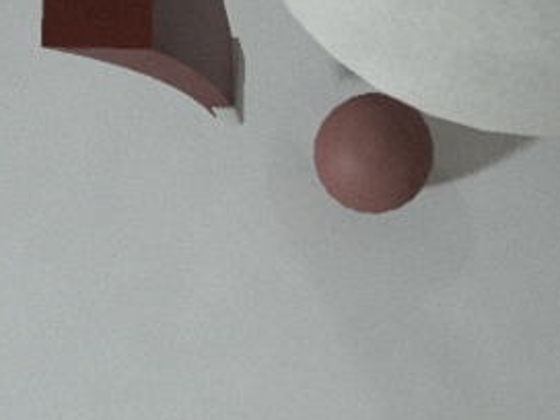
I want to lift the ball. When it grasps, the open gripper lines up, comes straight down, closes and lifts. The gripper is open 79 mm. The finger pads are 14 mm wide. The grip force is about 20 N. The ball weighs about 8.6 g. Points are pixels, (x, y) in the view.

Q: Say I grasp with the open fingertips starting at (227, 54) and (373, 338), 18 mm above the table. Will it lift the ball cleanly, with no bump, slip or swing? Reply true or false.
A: false
